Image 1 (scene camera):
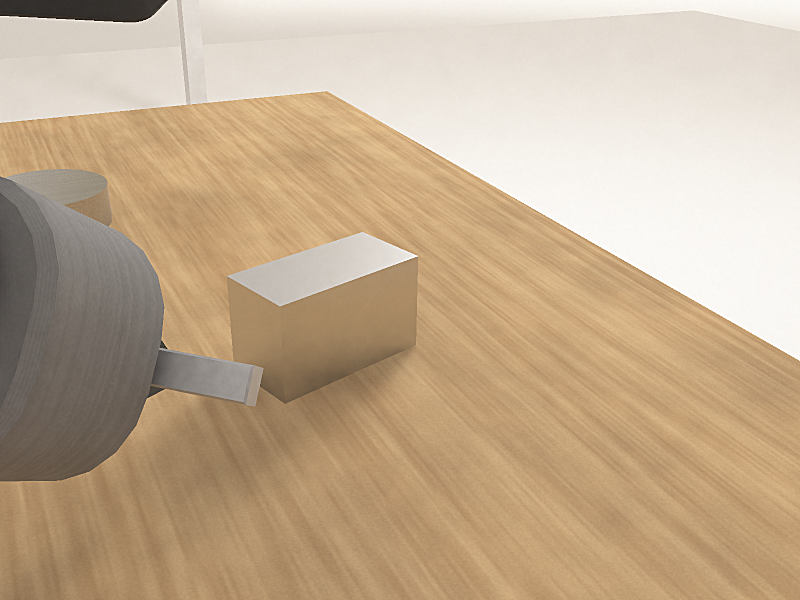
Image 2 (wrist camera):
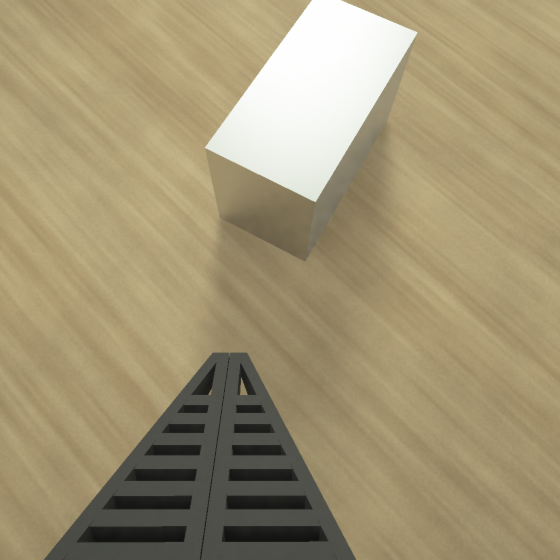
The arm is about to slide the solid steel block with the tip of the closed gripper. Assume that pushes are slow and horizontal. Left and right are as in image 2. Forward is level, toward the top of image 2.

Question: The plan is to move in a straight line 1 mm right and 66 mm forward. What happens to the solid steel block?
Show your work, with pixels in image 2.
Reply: The push goes from [230, 358] to [242, 130].
In image 2, it goes mostly up.
The center of mass is at [311, 131]. Projected to the push's height, it's at [314, 108].
The push's line passes left of the center of mass.
Pushing up, left of the center of mass, turns it clockwise.
Answer: It slides, and turns clockwise by about 15° (seen from above).
